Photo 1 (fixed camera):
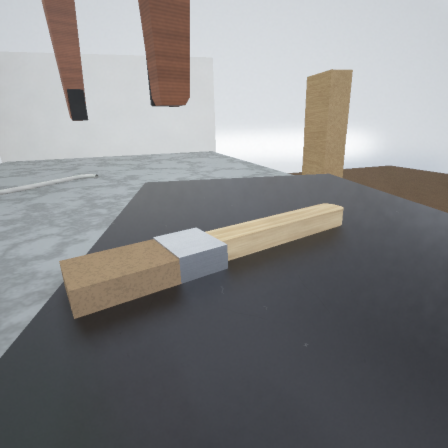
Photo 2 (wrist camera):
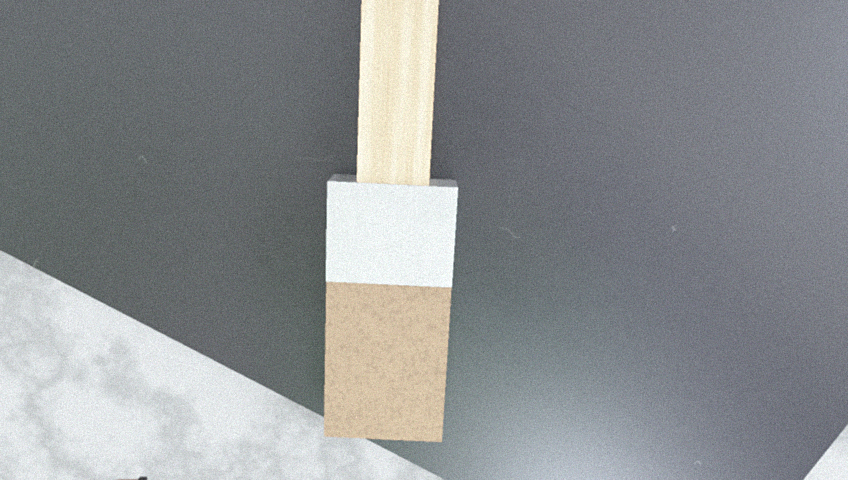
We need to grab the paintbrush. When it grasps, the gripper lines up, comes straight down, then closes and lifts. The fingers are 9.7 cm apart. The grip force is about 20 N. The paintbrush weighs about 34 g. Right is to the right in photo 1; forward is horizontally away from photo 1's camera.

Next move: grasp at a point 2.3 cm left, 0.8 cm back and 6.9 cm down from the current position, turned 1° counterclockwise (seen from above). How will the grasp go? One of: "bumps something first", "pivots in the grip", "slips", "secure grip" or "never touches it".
secure grip
